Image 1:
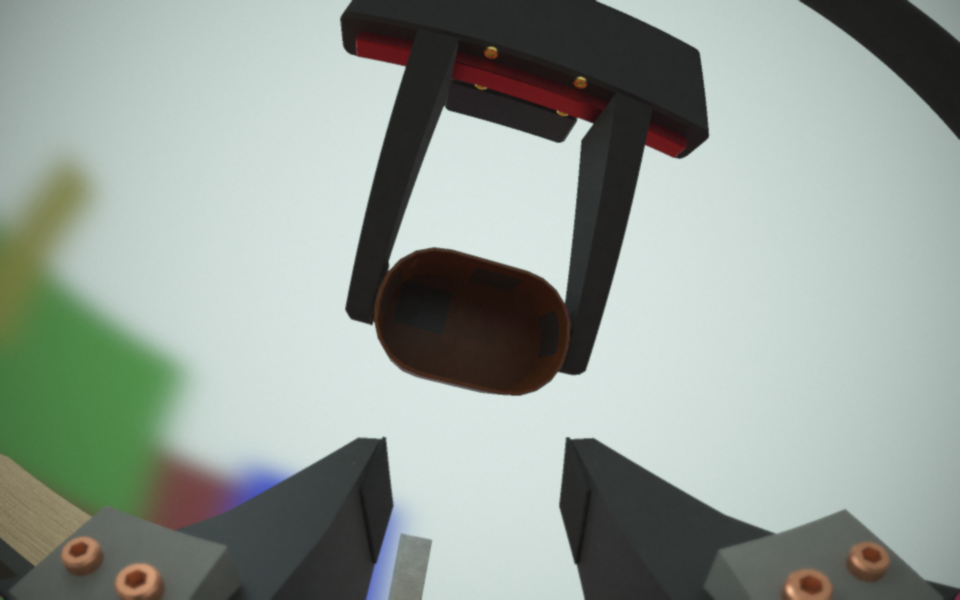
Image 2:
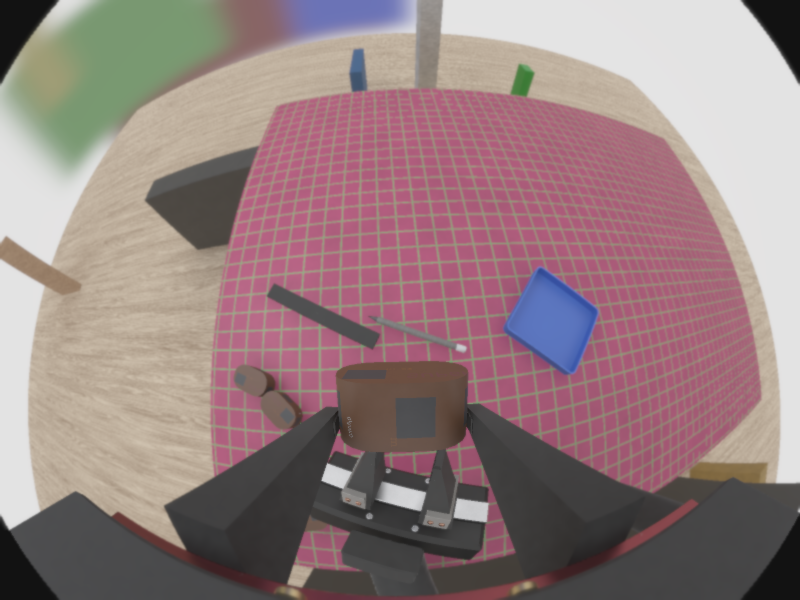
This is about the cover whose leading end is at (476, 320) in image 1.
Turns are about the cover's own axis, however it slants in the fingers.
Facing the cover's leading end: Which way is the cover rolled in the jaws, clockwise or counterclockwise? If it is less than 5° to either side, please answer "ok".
ok
